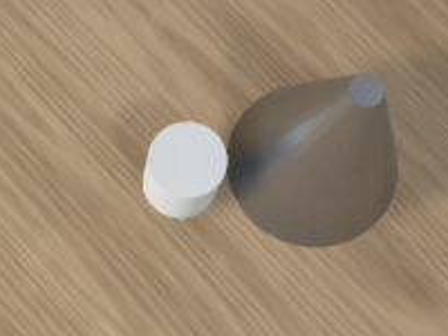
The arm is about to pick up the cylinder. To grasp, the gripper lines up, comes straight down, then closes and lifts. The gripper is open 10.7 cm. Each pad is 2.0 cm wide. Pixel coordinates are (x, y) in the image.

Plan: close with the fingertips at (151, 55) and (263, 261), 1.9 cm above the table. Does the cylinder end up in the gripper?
Yes
